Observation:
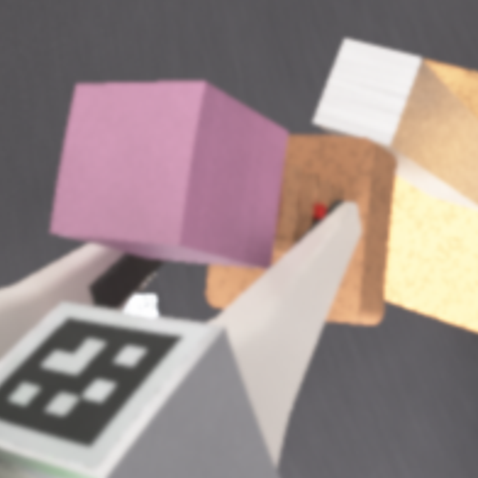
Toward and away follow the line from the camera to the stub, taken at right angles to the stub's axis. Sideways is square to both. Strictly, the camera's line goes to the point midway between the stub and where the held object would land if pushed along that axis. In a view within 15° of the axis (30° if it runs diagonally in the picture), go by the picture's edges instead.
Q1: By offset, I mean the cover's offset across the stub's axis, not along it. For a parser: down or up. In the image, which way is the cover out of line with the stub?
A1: down
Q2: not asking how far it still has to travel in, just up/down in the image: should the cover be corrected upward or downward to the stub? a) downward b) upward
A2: b
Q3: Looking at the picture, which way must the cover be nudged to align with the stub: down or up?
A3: Up
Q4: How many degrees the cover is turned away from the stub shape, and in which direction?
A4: 14° counterclockwise
